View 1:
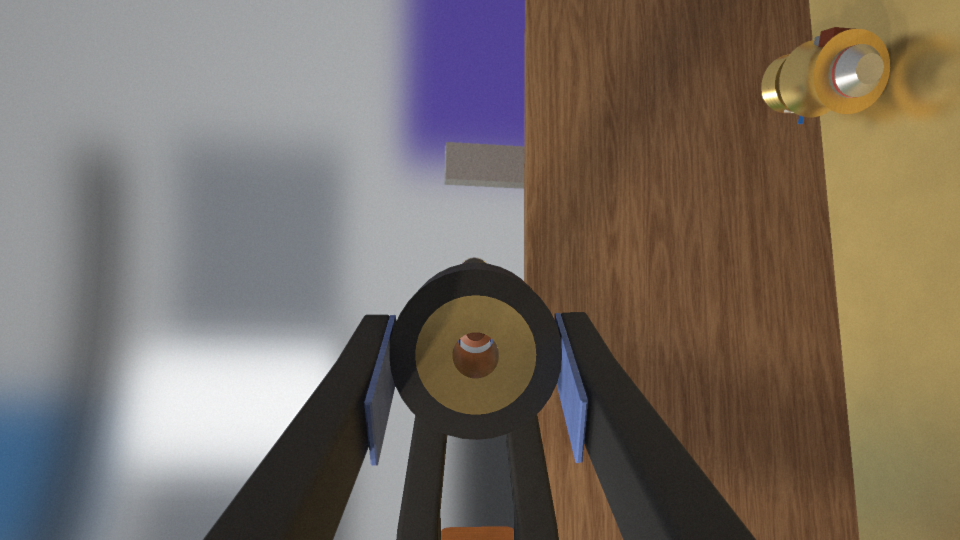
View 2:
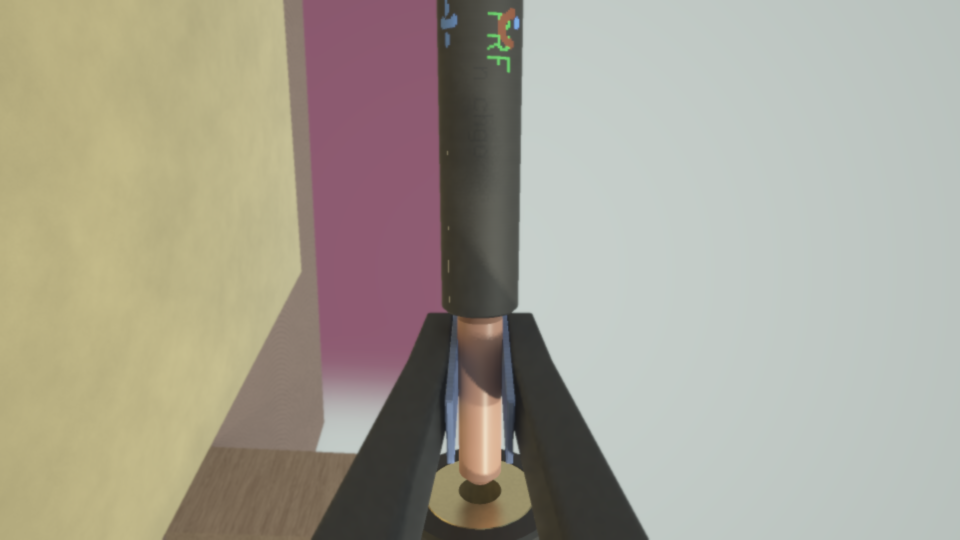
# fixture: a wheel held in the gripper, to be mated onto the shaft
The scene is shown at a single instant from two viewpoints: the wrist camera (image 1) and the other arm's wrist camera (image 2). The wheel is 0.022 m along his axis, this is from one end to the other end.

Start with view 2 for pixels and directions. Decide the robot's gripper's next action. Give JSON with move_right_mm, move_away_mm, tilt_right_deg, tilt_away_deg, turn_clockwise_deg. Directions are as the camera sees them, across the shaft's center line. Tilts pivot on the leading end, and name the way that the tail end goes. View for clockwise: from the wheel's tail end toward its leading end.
{"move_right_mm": 0.0, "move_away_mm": 0.0, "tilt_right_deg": 0, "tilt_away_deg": -1, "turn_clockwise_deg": 0}
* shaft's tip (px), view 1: (475, 331)
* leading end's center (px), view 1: (475, 333)
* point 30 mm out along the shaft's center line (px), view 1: (476, 365)
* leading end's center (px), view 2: (480, 489)
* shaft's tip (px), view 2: (479, 477)
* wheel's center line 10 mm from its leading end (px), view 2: (480, 530)
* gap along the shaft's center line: 2.9 mm
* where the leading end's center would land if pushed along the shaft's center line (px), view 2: (480, 477)
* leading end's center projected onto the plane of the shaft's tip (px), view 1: (475, 331)

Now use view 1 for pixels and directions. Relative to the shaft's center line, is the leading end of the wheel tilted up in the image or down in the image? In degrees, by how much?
down, 1°
